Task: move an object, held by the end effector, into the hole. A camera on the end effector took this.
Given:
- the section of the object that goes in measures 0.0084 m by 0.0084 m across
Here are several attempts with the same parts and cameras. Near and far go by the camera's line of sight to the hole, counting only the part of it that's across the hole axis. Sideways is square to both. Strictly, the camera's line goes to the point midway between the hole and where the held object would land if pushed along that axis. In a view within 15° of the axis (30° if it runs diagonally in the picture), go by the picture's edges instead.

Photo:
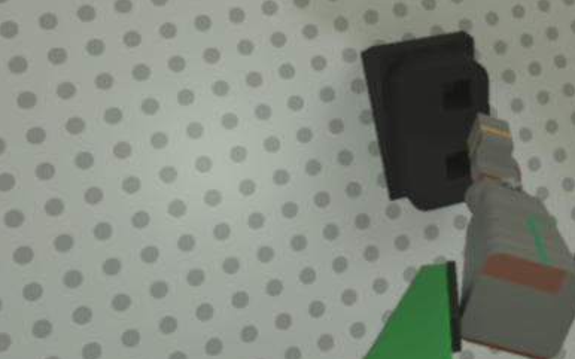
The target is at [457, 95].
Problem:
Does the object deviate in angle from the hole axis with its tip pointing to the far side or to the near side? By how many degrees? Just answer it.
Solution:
far side, 14.4 deg

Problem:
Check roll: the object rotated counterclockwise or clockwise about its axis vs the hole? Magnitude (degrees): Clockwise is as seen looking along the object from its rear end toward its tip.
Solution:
clockwise, 21.6 deg

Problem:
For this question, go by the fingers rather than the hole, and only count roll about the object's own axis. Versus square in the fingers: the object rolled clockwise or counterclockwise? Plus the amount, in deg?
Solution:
clockwise, 21.6 deg

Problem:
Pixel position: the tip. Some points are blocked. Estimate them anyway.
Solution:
[487, 130]

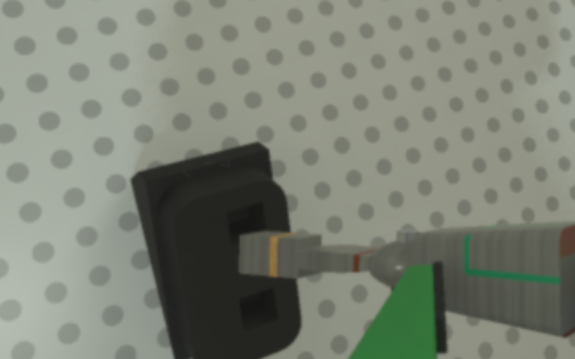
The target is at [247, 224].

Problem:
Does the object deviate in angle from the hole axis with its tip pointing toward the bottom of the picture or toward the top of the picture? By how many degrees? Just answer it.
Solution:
down, 7.7 deg

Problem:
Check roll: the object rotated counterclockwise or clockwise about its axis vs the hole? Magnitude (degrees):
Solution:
clockwise, 17.5 deg

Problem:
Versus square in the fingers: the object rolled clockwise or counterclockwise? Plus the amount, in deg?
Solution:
clockwise, 6.5 deg

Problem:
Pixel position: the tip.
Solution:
[251, 251]

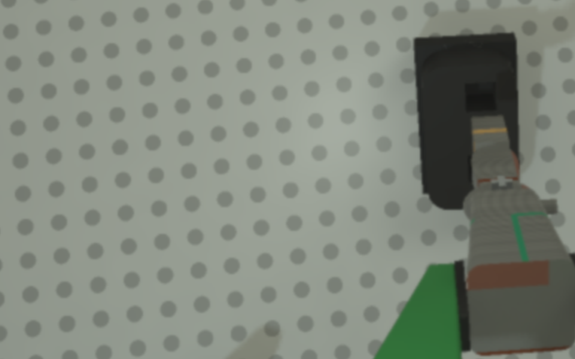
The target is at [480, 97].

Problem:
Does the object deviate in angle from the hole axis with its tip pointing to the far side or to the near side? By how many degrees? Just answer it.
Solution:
0.0 deg

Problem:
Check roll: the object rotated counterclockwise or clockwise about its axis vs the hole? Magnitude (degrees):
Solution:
0.0 deg

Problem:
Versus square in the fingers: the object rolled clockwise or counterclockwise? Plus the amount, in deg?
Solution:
0.0 deg

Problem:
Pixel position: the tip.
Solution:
[487, 130]

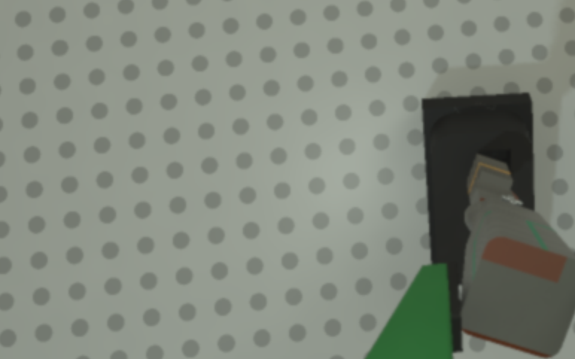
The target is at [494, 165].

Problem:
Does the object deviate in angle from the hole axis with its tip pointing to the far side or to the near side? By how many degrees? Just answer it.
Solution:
far side, 8.9 deg

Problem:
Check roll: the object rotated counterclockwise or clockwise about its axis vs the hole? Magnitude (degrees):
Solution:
clockwise, 22.5 deg

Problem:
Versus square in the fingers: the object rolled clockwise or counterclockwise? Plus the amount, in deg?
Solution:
clockwise, 22.4 deg

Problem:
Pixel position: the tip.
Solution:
[485, 172]

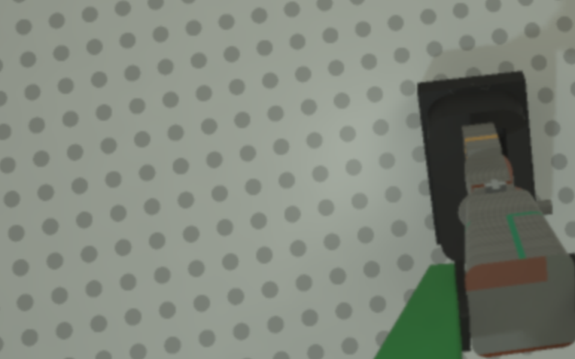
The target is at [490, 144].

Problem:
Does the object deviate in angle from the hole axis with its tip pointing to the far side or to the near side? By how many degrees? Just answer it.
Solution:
far side, 1.6 deg

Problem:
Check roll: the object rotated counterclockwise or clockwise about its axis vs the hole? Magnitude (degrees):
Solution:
clockwise, 0.7 deg

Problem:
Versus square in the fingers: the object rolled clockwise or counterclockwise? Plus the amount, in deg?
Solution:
counterclockwise, 2.9 deg

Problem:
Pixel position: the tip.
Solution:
[478, 138]

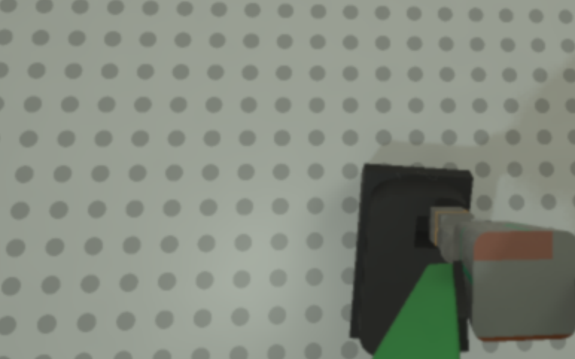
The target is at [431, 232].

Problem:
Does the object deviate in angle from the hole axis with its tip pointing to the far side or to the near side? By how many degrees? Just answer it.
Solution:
far side, 9.3 deg

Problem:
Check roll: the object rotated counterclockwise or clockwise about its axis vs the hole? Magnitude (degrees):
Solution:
counterclockwise, 3.0 deg

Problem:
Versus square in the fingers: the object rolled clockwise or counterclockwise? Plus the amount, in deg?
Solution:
clockwise, 4.5 deg

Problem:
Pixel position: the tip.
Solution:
[445, 222]

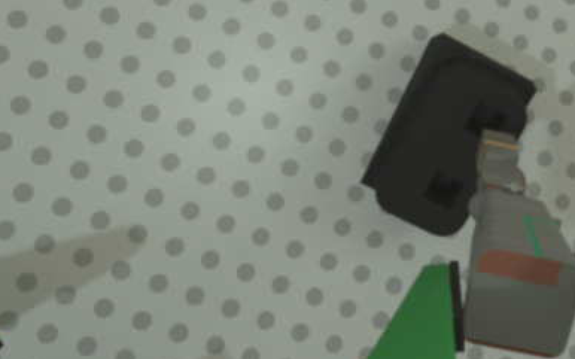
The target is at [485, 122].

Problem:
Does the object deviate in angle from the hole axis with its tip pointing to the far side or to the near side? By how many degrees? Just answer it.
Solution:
far side, 2.3 deg

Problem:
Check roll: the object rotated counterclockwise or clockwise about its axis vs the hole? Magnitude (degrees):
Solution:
counterclockwise, 16.8 deg

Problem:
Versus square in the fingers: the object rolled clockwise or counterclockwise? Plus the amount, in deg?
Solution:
clockwise, 15.8 deg

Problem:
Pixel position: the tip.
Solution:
[494, 145]

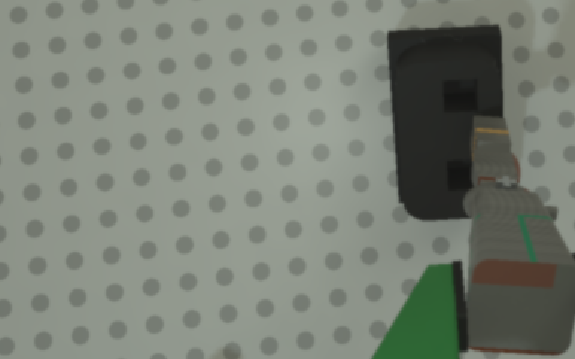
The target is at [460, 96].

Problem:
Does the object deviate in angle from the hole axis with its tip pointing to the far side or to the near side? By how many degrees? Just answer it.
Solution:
0.0 deg

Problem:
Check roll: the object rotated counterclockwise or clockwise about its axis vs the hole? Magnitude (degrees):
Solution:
clockwise, 8.9 deg

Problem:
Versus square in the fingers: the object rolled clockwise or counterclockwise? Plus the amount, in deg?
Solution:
clockwise, 8.9 deg

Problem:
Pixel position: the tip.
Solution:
[487, 130]
